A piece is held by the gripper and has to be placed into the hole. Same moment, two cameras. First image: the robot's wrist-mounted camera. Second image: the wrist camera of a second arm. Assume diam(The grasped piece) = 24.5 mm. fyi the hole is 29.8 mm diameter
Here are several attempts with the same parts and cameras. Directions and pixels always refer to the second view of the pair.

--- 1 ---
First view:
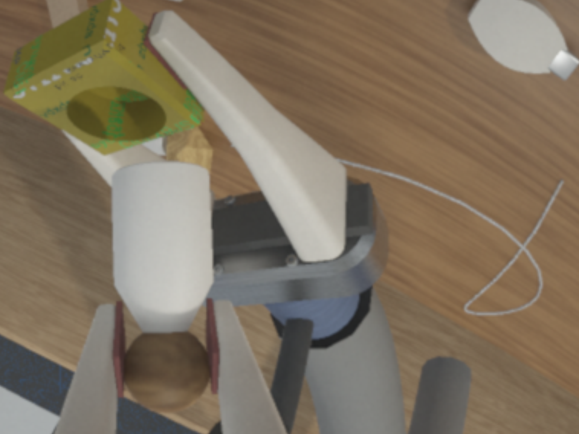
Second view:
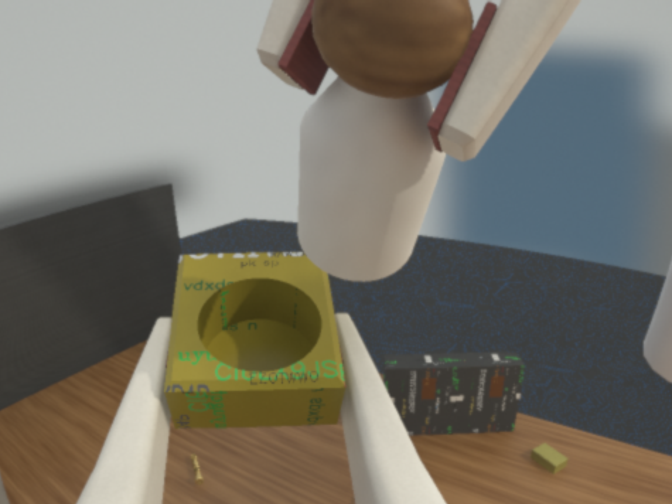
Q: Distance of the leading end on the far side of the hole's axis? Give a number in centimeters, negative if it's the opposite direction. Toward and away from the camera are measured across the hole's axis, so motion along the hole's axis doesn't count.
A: +0.4

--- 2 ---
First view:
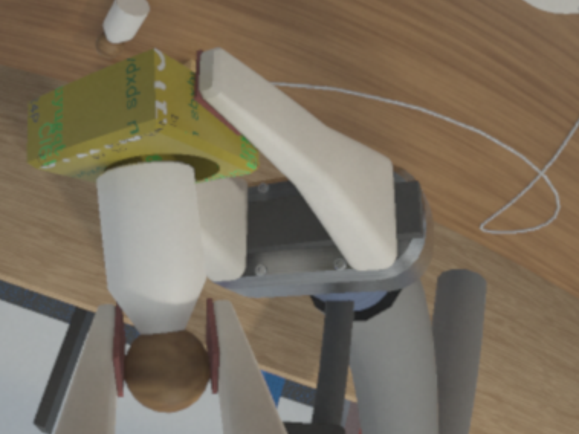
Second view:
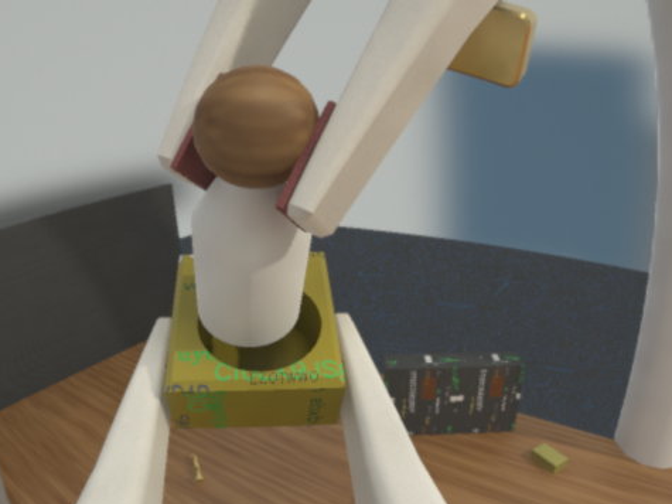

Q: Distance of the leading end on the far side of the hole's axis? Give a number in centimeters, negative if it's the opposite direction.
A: +0.4
